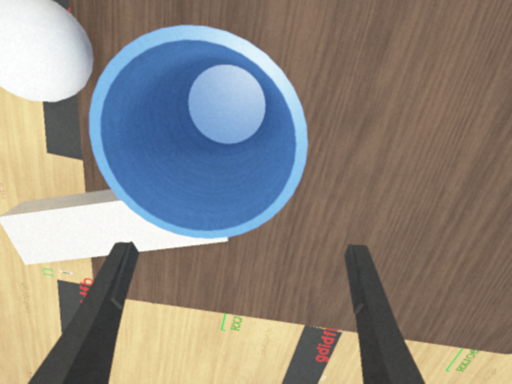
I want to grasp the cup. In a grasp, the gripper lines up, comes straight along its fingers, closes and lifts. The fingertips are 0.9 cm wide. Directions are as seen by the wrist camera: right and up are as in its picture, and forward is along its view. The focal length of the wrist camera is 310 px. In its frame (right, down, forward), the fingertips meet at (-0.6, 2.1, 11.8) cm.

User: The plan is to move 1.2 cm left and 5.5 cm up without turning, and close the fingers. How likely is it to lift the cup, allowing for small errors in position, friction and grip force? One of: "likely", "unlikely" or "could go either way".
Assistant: likely
